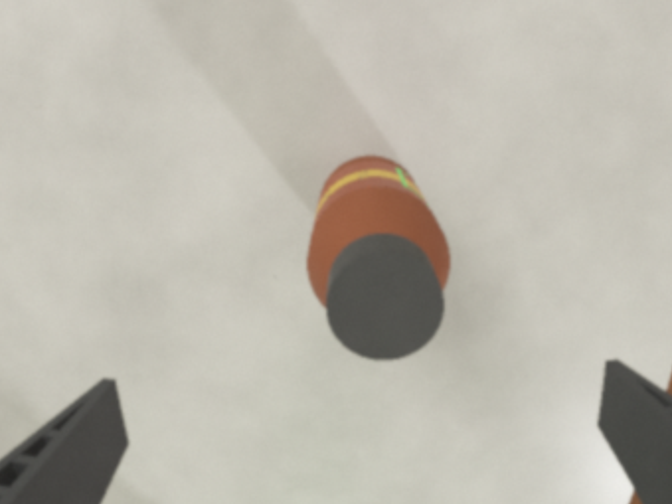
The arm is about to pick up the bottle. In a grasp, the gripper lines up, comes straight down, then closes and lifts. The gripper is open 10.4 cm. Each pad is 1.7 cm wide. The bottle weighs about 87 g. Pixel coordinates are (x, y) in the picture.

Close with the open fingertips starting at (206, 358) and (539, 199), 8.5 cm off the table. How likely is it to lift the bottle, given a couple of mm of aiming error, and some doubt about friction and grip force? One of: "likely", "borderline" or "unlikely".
likely
